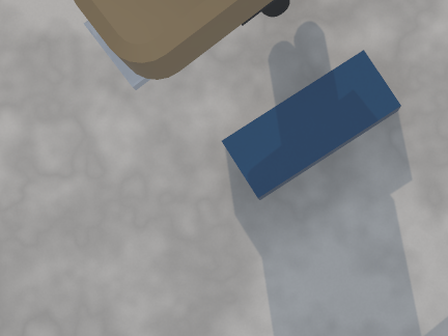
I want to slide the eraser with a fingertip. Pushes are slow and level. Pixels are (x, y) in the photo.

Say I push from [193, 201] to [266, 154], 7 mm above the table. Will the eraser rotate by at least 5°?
No
